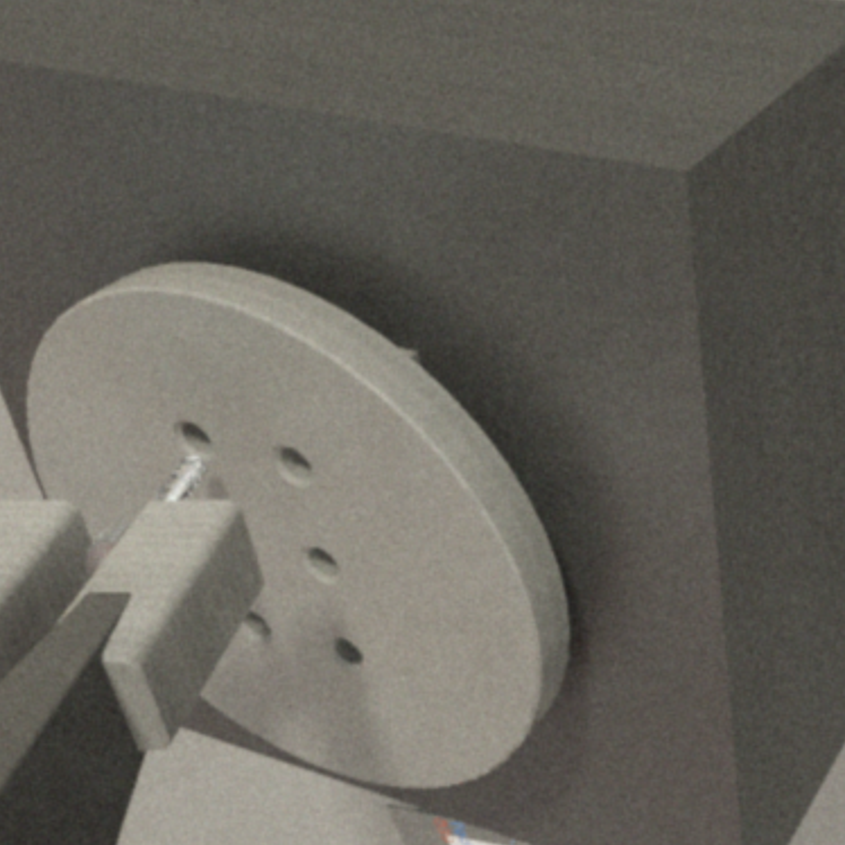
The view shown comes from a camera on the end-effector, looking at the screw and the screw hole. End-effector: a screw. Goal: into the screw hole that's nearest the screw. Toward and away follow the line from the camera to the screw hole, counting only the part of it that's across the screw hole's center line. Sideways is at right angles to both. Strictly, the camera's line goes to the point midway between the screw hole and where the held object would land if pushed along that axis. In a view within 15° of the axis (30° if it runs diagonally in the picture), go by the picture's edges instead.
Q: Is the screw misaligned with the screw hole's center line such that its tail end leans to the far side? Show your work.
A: If it were straight, the screw would be seen about 58° from end-on
It's seen about 42° from end-on
Its tail end leans 58 - 42 = 16° to the near side, so its leading end points to the far side
So: no
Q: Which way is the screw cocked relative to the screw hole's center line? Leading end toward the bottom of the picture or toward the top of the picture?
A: up
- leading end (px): (195, 465)
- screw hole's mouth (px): (193, 441)
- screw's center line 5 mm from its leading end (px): (177, 490)
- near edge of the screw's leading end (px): (202, 458)
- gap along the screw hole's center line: 2.4 mm
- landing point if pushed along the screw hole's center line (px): (210, 454)
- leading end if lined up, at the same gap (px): (178, 451)
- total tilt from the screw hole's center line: 20°
